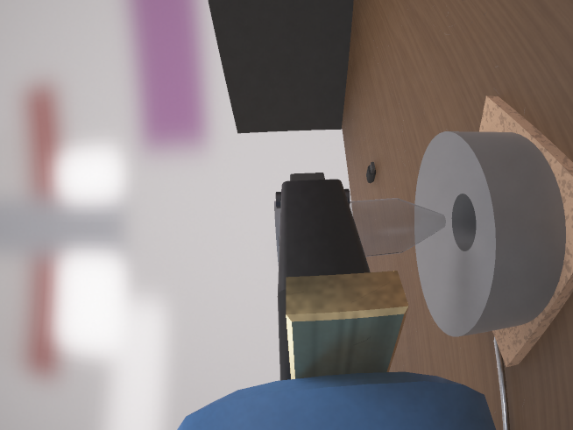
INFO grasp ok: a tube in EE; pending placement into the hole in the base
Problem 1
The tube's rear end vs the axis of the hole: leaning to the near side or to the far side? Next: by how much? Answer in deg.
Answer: Near side, 3°
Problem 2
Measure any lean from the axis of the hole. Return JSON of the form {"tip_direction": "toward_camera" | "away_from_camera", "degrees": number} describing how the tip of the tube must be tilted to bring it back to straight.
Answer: {"tip_direction": "toward_camera", "degrees": 3}
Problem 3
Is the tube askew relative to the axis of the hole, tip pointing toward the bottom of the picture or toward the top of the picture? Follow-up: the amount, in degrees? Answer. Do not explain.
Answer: Up, 2°
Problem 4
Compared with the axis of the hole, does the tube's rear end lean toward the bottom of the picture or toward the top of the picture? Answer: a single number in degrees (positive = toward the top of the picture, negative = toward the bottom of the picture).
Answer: -2
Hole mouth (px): (463, 222)
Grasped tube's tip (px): (443, 221)
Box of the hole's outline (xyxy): [451, 193, 476, 251]
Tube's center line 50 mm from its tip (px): (320, 232)
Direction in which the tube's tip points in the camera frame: [1.00, -0.07, 0.01]
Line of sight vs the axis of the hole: 64°
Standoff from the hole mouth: 0.92 cm
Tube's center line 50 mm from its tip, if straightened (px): (320, 227)
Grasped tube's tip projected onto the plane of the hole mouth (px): (463, 219)
